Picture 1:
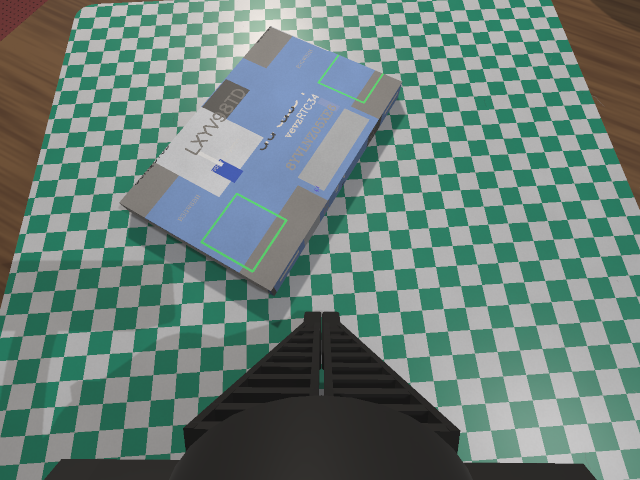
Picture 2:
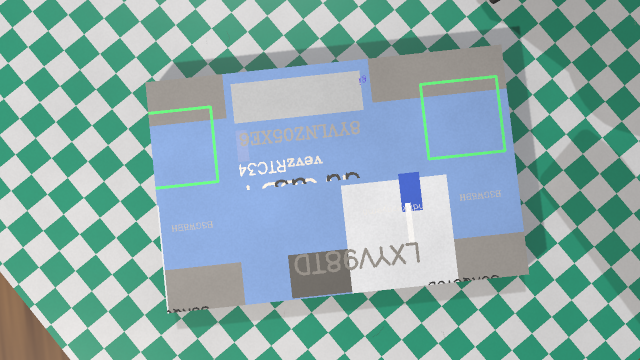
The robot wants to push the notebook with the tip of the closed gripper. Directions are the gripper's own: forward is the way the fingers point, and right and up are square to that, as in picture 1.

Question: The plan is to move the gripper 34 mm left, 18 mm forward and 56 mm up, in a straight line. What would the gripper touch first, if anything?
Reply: The notebook

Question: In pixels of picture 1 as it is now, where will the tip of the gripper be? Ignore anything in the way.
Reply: (243, 182)
